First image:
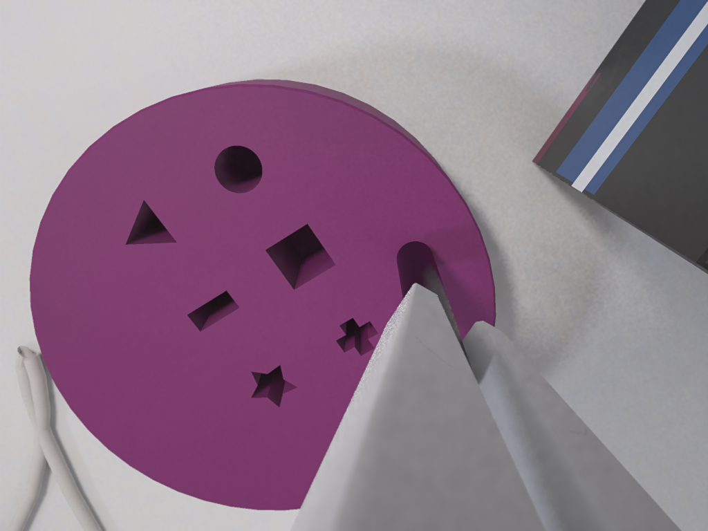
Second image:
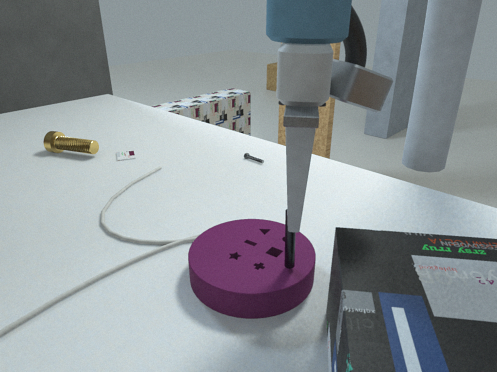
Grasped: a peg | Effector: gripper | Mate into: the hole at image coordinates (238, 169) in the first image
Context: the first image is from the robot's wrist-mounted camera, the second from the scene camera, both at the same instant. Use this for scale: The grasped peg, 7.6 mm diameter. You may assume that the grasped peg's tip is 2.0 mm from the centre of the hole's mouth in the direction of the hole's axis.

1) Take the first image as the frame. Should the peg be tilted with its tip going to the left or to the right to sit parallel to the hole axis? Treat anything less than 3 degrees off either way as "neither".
neither
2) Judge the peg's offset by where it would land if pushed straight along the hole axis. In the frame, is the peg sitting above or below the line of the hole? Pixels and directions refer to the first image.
Below
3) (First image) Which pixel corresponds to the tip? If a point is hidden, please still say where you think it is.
(414, 256)
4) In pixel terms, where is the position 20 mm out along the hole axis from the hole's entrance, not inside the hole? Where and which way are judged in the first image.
(216, 191)
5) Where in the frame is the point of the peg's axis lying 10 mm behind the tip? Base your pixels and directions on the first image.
(419, 275)
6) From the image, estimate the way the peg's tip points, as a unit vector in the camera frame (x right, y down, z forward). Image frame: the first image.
[0.01, -0.36, 0.93]
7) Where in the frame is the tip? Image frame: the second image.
(289, 266)
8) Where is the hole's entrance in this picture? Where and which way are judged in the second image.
(287, 239)
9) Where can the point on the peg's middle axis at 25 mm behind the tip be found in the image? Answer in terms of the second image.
(290, 238)
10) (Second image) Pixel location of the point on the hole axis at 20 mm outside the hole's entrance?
(288, 218)
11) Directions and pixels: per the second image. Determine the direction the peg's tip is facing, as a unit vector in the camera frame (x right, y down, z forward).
[0.02, 0.90, 0.44]
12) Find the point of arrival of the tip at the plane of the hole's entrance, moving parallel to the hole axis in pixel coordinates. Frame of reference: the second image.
(289, 268)
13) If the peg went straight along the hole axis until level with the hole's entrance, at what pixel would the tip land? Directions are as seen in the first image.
(413, 253)
